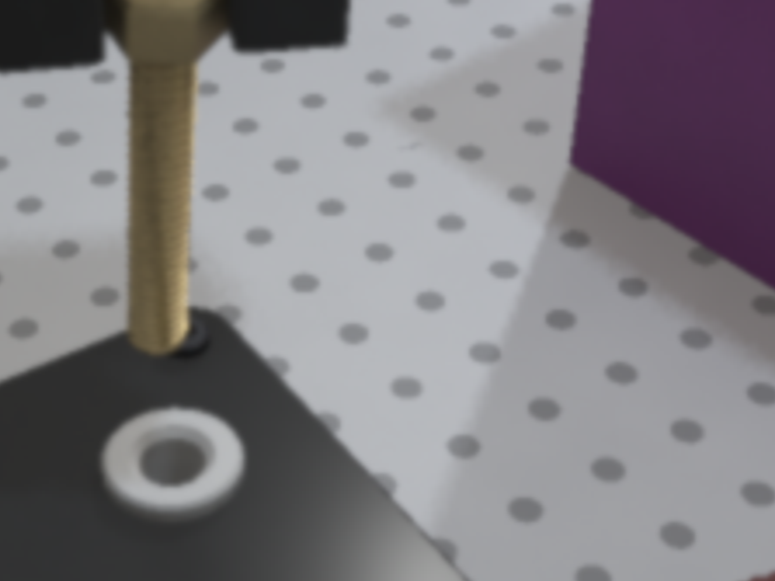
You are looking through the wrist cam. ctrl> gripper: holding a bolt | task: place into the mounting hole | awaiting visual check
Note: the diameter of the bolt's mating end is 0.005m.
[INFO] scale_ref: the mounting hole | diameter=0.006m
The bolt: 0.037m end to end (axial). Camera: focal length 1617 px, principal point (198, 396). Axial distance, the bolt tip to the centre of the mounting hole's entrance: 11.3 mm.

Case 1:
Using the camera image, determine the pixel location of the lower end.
(156, 333)

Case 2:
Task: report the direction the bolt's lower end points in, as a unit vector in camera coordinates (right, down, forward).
[-0.04, 0.61, 0.79]

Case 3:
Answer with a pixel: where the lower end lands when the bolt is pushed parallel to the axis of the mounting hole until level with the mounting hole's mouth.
(164, 428)

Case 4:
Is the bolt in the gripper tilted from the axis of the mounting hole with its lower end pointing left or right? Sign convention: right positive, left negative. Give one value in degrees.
-4

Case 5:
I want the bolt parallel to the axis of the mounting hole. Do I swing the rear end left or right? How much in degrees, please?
4° left

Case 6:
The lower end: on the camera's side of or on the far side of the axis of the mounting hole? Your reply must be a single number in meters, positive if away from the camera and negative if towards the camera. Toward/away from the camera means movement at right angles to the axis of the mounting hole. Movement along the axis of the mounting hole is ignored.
0.0034

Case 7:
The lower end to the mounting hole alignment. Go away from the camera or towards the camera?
towards

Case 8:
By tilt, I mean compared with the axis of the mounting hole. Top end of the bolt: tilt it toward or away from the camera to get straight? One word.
away

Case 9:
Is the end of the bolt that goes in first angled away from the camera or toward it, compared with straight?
away
